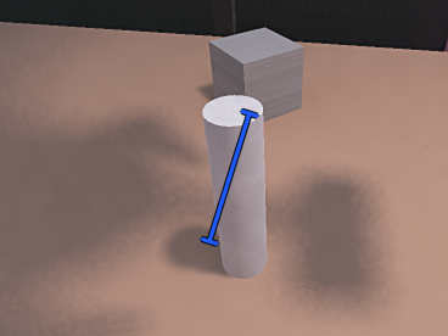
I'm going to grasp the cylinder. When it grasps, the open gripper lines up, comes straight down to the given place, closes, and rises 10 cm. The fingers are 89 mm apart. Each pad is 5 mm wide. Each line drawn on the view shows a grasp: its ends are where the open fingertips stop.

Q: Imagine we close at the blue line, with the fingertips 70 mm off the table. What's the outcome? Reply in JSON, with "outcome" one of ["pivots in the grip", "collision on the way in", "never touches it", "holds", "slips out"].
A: {"outcome": "holds"}
